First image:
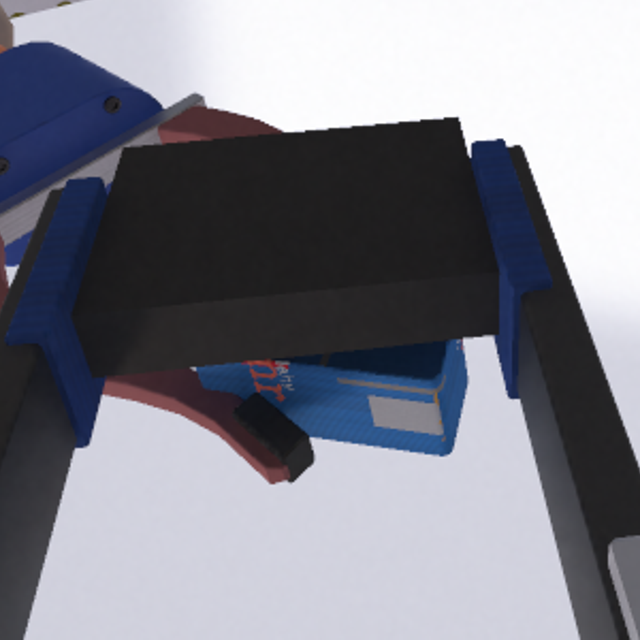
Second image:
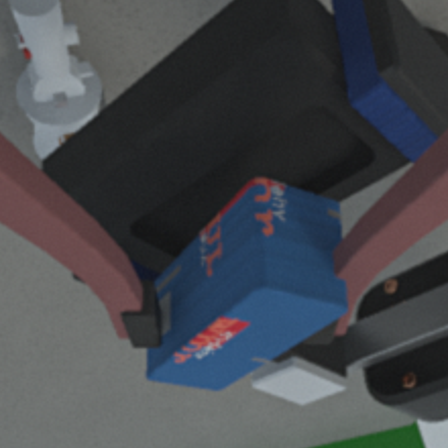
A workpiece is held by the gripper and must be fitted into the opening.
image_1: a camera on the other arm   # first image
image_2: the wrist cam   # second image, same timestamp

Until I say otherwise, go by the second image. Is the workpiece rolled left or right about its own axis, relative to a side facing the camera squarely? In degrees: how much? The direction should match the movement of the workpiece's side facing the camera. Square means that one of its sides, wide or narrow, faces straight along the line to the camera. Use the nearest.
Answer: 29 degrees right
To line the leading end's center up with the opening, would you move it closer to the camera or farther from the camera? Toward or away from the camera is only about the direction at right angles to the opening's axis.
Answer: closer
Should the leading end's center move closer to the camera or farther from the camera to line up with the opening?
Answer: closer
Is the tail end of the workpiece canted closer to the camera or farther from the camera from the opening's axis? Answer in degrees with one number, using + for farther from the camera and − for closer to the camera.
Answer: 4
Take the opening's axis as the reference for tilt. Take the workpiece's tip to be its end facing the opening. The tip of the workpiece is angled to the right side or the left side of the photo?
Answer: It is angled to the right side.
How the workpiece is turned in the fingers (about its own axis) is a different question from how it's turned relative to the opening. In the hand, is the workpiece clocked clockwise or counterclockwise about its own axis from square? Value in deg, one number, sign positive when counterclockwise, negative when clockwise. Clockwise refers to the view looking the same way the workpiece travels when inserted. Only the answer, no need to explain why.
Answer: -29
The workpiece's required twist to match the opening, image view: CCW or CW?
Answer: CW
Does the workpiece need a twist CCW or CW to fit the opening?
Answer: It needs a 20° twist CW.
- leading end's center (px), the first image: (322, 325)
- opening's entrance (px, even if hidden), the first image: (292, 284)
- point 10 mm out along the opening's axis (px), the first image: (297, 321)
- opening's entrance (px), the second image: (245, 196)
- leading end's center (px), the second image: (233, 251)
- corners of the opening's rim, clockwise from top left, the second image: (122, 230), (317, 99), (382, 158), (193, 266)
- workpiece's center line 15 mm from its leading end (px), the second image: (235, 317)
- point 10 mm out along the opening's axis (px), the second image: (249, 235)
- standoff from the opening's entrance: 11.5 mm
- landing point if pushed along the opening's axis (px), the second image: (230, 206)
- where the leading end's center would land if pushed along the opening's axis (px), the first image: (316, 282)
